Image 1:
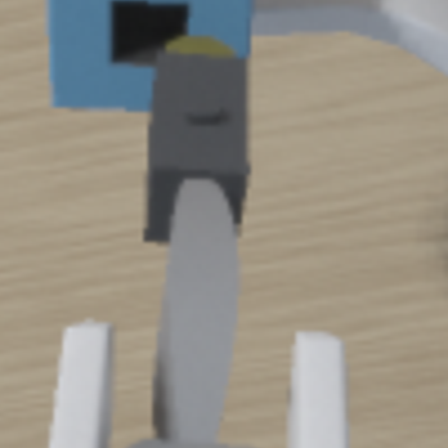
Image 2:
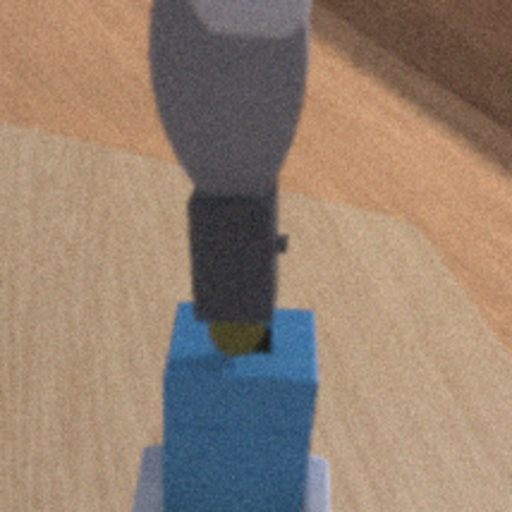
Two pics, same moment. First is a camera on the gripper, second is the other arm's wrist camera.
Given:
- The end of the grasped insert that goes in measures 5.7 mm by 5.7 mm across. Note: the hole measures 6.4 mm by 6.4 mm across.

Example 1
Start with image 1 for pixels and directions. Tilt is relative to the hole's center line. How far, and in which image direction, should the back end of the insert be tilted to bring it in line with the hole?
2° to the left
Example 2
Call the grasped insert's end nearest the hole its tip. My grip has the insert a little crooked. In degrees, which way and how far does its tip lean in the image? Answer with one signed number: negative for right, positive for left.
2°
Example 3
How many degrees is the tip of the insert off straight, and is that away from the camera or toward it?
4°, toward the camera
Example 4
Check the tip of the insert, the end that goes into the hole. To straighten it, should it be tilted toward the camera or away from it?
Away from it
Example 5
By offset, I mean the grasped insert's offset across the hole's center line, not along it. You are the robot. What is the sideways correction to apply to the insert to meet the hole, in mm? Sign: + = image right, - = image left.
-4 mm
